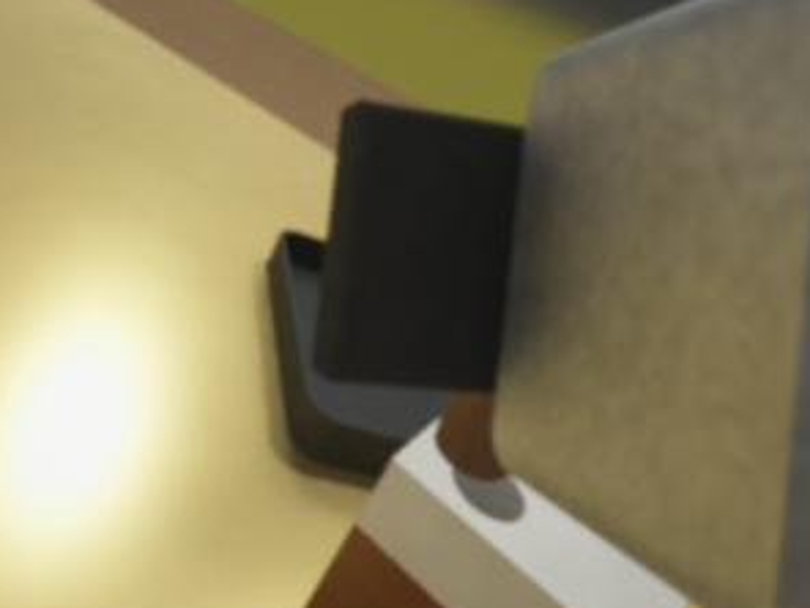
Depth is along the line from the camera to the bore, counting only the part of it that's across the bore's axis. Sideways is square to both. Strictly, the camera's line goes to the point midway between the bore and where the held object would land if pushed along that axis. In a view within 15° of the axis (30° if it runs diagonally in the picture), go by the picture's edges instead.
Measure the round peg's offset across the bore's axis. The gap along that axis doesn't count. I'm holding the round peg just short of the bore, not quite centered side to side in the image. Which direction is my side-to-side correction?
Rightward.

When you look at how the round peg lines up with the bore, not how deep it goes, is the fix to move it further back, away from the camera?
Yes

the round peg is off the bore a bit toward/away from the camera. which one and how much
toward, 15.1 mm

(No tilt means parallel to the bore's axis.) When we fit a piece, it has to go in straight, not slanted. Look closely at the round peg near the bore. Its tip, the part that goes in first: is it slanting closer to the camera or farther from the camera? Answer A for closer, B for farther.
B

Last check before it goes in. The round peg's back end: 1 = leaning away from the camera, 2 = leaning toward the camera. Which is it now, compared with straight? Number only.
2

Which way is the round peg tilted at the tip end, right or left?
Right

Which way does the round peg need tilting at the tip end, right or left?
Left

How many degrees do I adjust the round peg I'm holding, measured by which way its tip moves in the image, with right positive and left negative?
-6.0°
